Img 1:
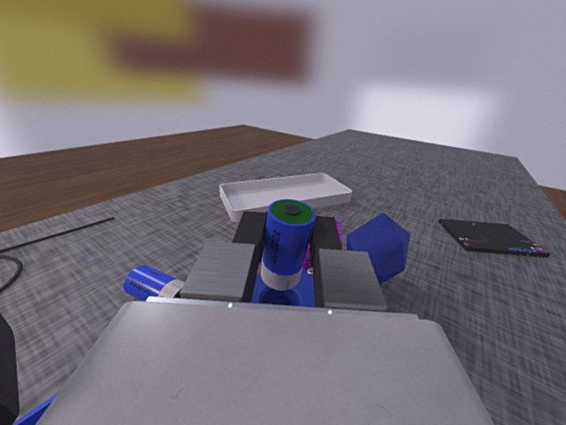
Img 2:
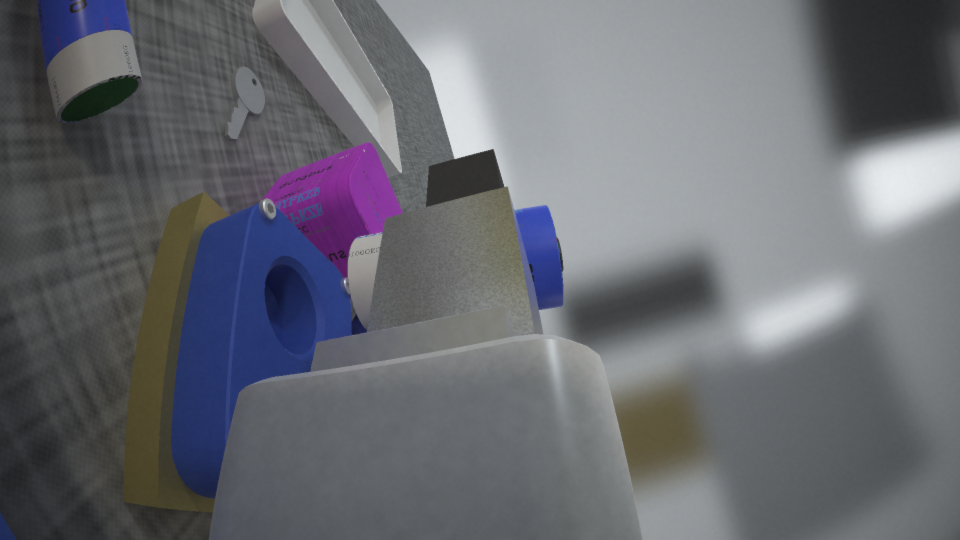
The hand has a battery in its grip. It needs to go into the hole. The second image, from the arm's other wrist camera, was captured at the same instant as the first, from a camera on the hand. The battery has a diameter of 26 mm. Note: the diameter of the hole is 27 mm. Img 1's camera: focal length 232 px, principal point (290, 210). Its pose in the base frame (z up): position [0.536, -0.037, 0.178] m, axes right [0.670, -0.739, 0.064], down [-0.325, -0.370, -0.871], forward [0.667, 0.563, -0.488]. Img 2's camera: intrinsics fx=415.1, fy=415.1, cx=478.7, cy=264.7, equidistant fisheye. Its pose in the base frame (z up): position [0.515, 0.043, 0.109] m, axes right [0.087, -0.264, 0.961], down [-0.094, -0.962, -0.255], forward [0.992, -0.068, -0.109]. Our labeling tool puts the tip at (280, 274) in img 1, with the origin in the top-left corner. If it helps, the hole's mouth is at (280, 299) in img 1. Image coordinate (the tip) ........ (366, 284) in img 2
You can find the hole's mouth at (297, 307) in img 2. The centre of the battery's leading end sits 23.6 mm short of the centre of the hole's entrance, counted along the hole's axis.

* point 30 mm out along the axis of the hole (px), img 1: (283, 267)
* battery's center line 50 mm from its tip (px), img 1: (292, 210)
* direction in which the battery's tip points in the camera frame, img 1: [-0.15, 0.83, 0.54]
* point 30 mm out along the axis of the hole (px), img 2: (390, 282)
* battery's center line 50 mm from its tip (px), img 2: (555, 255)
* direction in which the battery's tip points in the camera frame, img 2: [-0.98, 0.15, 0.09]
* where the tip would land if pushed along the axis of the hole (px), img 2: (295, 304)
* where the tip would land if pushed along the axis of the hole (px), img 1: (279, 298)
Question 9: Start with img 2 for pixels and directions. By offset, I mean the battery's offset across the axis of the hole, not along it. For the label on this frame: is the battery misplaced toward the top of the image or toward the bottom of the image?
Top
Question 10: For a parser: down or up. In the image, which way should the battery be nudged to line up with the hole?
down
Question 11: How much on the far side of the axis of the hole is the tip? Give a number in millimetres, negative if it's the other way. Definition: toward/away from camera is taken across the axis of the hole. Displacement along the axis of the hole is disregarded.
-1
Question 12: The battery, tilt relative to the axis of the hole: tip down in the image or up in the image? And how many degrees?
up, 6 degrees
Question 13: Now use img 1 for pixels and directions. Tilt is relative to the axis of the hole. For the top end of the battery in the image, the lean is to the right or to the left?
right
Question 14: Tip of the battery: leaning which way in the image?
Left
